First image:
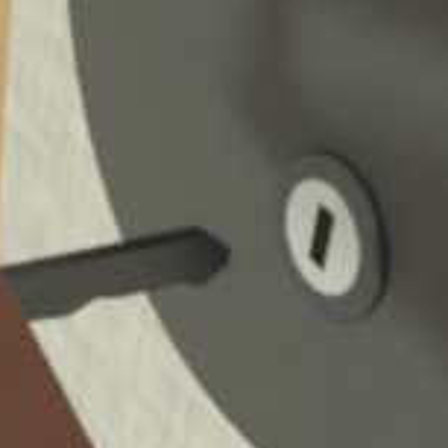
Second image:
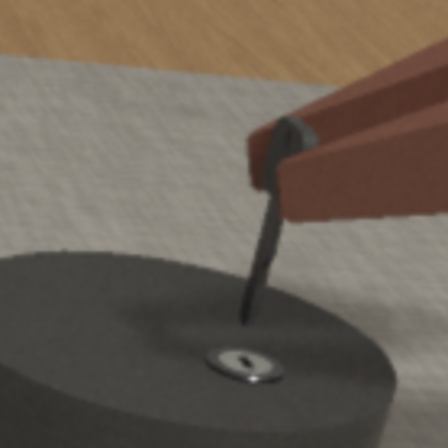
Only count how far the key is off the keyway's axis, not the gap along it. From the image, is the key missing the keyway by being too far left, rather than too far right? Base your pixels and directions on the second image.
Yes

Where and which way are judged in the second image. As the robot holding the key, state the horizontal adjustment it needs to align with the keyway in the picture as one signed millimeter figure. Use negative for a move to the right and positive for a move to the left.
-2.0 mm

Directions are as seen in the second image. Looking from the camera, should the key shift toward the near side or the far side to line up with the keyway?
Far side

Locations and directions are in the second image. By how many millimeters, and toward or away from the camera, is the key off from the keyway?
2.3 mm toward the camera.
